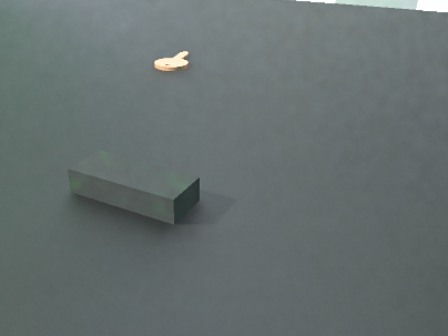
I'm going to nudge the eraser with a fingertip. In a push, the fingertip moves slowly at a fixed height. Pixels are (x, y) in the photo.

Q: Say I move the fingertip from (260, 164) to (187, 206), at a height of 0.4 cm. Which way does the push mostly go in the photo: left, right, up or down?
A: left

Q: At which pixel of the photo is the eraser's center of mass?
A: (133, 184)

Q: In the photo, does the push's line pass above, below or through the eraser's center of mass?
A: Below it

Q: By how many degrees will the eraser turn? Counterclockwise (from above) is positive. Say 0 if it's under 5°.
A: -21
